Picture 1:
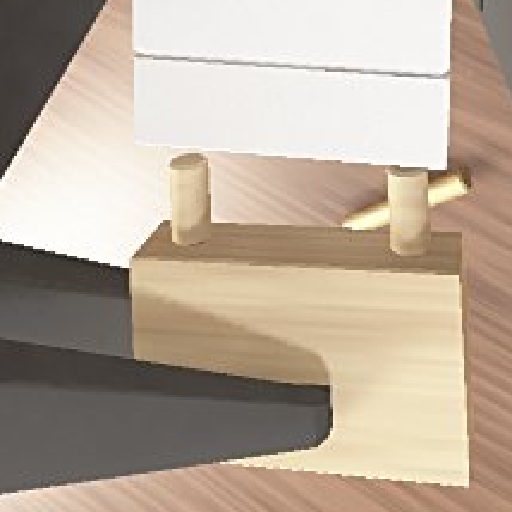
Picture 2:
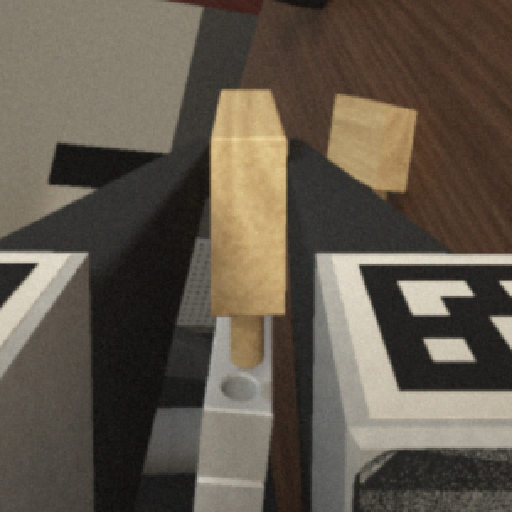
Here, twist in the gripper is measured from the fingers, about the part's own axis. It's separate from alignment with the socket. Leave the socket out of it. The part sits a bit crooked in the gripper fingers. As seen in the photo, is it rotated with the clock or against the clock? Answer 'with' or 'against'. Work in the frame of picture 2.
against
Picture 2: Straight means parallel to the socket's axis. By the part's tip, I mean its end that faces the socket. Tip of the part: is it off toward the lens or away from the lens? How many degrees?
Toward the lens, 4°
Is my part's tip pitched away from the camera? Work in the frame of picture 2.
No.
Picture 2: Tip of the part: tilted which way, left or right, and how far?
5° to the right
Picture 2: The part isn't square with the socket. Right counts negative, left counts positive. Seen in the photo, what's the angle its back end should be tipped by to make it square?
-5°
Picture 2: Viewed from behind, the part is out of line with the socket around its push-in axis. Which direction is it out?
Counterclockwise
